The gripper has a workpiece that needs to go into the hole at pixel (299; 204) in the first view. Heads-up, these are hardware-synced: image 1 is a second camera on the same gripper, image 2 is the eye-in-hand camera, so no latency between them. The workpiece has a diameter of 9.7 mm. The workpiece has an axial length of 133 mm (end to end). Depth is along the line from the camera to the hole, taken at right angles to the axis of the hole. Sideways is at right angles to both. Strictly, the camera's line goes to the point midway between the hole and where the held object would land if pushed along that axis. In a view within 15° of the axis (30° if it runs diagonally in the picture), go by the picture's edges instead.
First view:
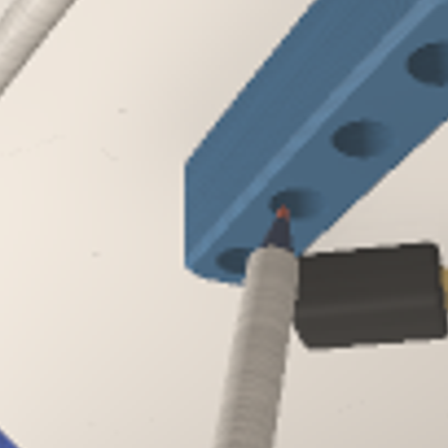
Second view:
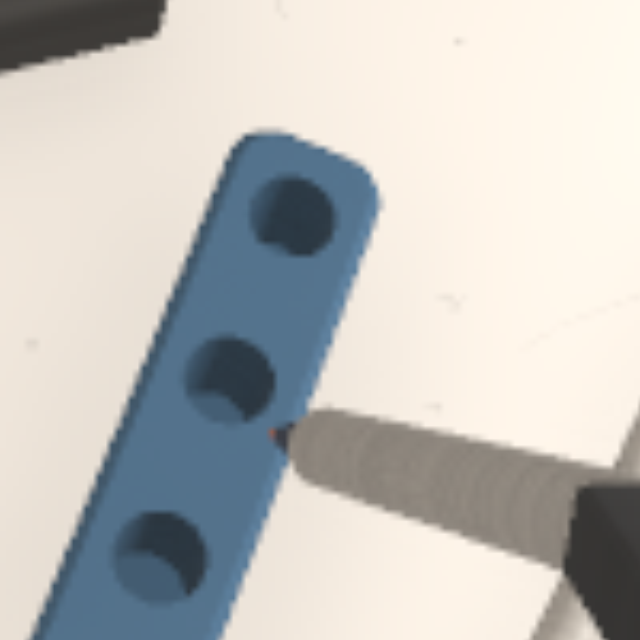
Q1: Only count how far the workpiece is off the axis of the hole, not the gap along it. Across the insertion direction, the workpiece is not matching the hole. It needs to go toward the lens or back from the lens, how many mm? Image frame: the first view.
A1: Back from the lens, 10.2 mm.
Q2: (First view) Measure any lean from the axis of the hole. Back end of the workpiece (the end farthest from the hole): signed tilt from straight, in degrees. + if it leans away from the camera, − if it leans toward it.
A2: -23.3°
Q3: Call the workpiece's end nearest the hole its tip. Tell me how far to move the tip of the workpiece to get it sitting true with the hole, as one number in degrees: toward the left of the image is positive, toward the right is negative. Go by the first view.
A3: 6.2°
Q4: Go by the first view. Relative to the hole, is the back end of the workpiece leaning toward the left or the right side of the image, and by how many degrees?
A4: Toward the left side, 6.2 degrees
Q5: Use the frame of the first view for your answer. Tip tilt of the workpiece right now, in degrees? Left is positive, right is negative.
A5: -6.2°
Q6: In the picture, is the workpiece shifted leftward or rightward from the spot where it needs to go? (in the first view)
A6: It's shifted leftward.
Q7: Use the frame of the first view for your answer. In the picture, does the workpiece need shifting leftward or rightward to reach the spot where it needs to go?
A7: It needs shifting rightward.
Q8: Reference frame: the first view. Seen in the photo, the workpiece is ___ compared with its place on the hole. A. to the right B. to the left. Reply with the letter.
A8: B
